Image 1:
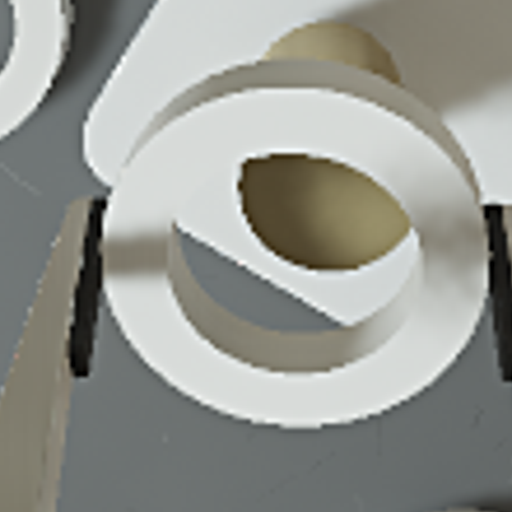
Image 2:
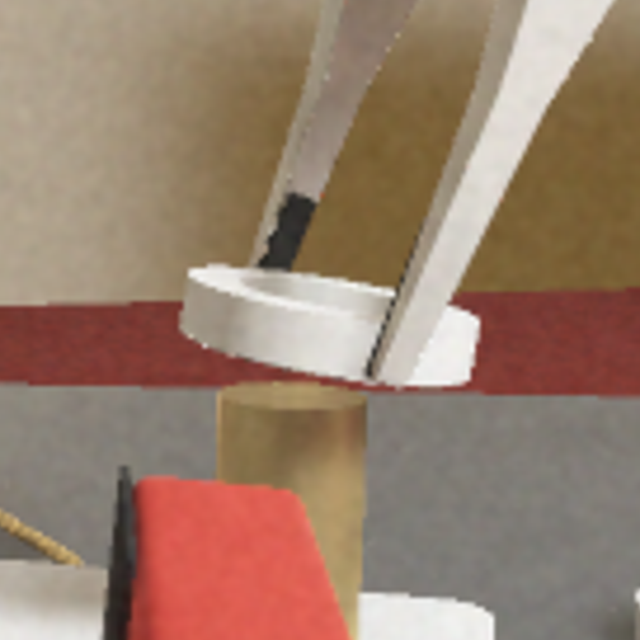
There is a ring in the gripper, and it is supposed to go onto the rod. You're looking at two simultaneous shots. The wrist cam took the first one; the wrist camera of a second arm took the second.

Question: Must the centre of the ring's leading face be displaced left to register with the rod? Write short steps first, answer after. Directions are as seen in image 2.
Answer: Leading end at [322, 352], rod at [292, 395]
Gap along the axis ≈ 7.4 mm
Pushed straight on, it lands at [321, 399]
Its miss has a component of 29.2 px right
Scale that way ≈ 6.57 px/mm
Offset = 29.2 / 6.57 = 4.4 mm
Answer: yes
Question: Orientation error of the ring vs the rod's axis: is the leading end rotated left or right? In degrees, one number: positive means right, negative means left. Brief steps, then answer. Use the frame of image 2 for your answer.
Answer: Leading end at [322, 352]
10 mm back along its center line: [333, 288]
If it were straight, that would be at [324, 287]
The difference has a component of 8.9 px right
At about 6.66 px/mm, that's 8.9 / 6.66 = 1.3 mm
Its rear end leans asin(1.3 / 10) = 7° that way, so its leading end points left
Answer: -7
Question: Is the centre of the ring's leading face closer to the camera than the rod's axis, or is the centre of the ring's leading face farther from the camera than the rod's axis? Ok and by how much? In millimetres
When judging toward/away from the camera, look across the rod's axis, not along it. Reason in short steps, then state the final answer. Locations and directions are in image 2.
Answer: Image 2: leading end at [322, 352], rod at [292, 395]
Image 1: leading end at [298, 231], rod at [331, 186]
Let g be the gap along the axis, d the offset away from image 2's camera, and s the offset to the right in image 2
s ≈ 4.4 mm
In image 2 it looks 6.8 mm out along the axis: 0.98 g + 0.18 d = 6.8
In image 1 it looks -4.3 mm across the axis (right is positive): 0.87 d - 0.49 s = -4.3
Solving: g = 7.4 mm, d = -2.5 mm
Answer: closer, 2.5 mm
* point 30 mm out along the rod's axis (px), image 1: [337, 287]
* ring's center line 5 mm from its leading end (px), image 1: [295, 252]
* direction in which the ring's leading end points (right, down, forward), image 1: [-0.03, -0.52, 0.86]
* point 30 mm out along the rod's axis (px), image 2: [298, 202]
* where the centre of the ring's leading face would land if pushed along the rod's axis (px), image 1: [298, 209]
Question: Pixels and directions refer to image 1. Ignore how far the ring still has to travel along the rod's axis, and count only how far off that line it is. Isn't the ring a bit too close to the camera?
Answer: No
